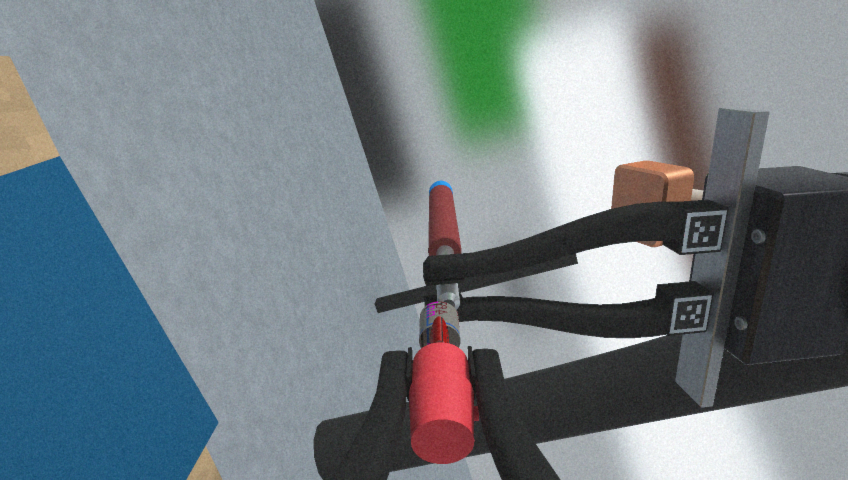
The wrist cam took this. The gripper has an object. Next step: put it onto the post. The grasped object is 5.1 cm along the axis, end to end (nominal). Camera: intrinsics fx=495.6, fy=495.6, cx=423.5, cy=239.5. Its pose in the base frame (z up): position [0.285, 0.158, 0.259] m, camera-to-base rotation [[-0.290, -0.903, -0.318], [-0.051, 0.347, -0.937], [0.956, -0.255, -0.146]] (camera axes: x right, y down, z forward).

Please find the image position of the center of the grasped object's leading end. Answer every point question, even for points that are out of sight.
(439, 317)
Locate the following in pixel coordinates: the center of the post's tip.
(448, 305)
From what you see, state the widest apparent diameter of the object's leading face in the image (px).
38
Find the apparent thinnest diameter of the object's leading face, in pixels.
31
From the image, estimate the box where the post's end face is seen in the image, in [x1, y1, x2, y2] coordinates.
[442, 299, 454, 310]
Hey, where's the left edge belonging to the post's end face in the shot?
(442, 305)
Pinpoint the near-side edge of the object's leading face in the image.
(438, 300)
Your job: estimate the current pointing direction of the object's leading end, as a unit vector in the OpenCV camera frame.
[0.01, -0.45, 0.89]
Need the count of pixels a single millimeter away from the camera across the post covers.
2.6
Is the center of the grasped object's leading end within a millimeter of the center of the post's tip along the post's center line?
no
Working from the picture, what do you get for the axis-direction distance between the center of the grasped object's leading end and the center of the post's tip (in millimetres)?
4.8
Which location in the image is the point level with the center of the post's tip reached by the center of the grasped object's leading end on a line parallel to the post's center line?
(438, 310)
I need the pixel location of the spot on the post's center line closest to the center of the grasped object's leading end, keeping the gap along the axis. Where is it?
(449, 311)
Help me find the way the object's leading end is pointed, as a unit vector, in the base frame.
[0.12, -0.99, 0.00]
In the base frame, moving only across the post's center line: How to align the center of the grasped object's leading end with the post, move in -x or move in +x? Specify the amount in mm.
0.9 mm +x
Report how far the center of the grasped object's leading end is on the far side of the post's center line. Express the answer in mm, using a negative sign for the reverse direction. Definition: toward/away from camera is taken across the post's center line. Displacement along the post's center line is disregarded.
1.8
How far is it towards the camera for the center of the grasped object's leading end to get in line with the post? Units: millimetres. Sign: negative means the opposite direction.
1.8
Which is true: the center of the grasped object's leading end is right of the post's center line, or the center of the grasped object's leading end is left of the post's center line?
left
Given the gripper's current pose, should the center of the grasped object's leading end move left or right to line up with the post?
right
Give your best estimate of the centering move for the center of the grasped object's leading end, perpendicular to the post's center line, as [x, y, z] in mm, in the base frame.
[0.9, -0.1, 3.7]
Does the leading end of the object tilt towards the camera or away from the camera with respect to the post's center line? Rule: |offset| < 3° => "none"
towards
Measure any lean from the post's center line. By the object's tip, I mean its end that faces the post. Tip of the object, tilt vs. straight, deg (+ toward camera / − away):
7°
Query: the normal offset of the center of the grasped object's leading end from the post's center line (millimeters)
3.8
